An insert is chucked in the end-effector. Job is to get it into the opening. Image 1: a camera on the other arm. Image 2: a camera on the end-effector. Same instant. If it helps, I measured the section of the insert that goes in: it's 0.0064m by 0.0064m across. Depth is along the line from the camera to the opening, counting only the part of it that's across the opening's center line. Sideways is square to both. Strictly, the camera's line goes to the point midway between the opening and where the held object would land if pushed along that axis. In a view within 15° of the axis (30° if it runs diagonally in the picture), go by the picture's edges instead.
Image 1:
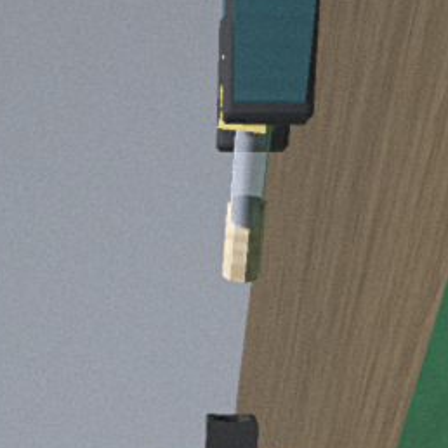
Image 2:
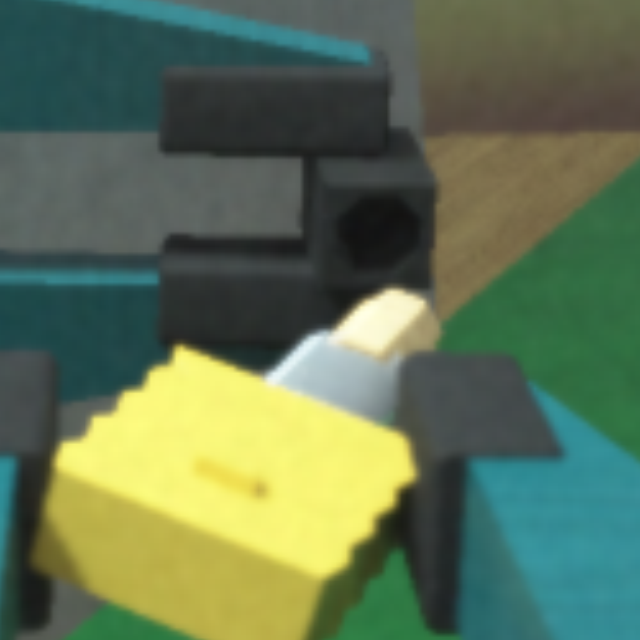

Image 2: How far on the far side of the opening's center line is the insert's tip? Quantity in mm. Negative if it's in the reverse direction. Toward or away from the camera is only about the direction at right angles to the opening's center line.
0
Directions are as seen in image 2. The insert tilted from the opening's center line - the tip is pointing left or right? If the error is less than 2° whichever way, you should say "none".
right
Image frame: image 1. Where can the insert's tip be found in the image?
(241, 275)
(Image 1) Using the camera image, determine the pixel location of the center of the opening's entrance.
(231, 418)
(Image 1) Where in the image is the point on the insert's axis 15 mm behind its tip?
(248, 193)
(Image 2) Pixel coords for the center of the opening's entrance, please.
(378, 236)
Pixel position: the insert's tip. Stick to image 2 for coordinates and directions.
(399, 331)
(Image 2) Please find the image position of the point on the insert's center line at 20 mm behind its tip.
(321, 414)
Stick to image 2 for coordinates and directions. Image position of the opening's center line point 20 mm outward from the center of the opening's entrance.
(403, 297)
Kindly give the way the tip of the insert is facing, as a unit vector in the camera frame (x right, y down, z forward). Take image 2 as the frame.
[0.38, -0.37, 0.85]
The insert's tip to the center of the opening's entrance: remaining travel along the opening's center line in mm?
27 mm
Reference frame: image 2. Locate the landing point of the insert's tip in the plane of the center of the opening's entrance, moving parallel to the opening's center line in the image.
(366, 246)
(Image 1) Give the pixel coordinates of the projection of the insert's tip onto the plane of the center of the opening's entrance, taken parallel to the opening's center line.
(236, 419)
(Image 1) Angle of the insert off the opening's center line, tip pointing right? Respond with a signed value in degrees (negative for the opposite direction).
-2.9
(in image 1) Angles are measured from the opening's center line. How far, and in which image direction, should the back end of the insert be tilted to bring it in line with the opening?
2.9° to the left
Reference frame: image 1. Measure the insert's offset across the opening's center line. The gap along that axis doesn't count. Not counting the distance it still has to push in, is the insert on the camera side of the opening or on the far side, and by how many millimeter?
On the camera side, 1 mm.
